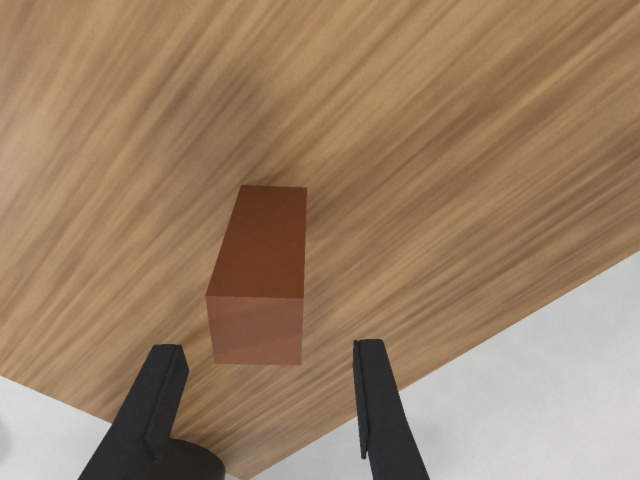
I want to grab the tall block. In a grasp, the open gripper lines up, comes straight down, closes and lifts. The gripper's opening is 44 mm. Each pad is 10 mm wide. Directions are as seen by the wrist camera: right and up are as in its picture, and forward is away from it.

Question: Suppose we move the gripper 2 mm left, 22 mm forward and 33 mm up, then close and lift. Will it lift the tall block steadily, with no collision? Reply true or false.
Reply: true

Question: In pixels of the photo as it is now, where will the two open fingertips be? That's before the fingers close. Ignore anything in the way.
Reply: (202, 233) and (342, 230)

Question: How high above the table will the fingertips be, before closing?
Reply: 28 mm
